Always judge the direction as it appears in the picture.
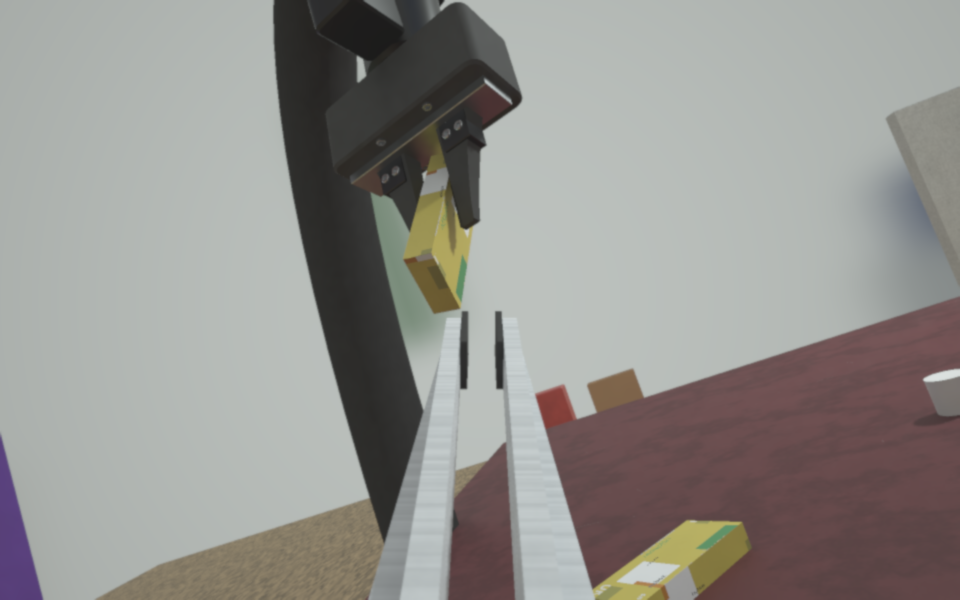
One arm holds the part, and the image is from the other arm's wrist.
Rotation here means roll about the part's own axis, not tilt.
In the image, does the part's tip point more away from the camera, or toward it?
toward

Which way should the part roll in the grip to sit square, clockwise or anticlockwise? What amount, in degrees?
anticlockwise, 20°
